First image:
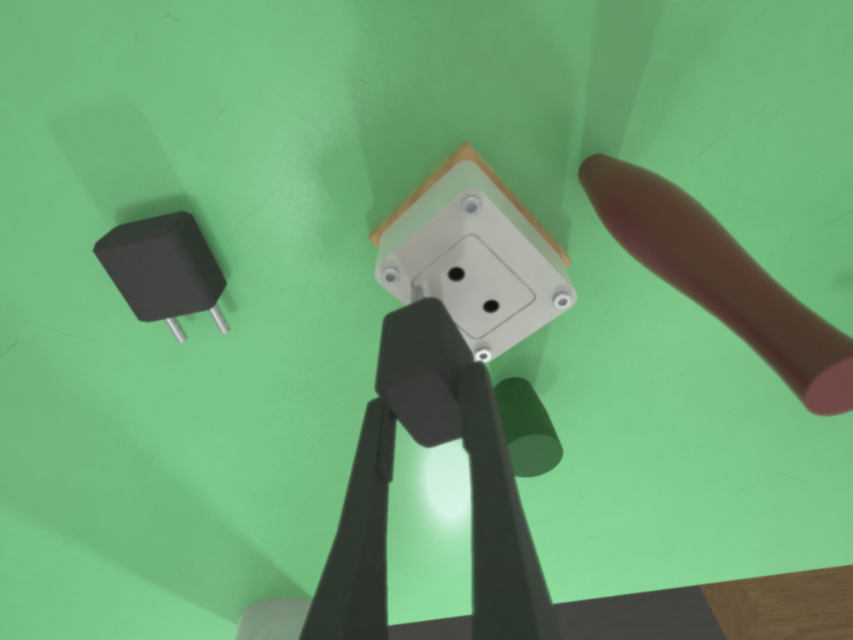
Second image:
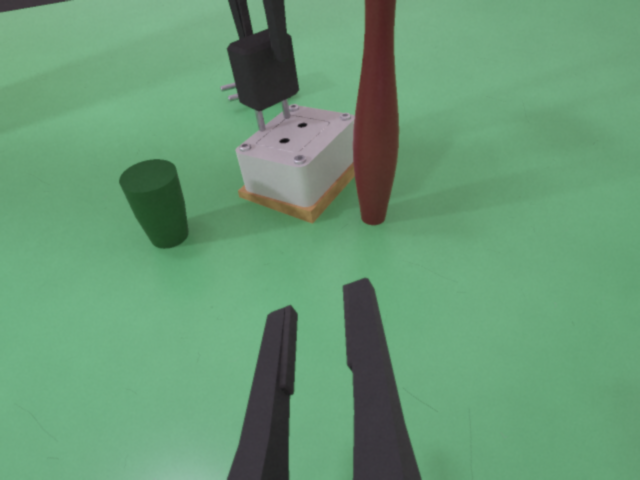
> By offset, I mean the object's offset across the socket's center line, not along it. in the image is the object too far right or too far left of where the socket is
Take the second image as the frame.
too far left
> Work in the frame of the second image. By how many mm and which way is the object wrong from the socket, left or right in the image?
9.8 mm left
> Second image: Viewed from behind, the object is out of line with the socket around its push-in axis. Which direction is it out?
Clockwise
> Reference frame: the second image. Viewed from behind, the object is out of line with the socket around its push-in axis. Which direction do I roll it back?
Counterclockwise
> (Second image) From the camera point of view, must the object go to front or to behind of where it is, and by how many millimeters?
To front, 14.9 mm
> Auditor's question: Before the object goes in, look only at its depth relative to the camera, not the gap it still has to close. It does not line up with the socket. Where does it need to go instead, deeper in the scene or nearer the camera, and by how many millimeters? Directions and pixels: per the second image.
Nearer the camera, 14.9 mm
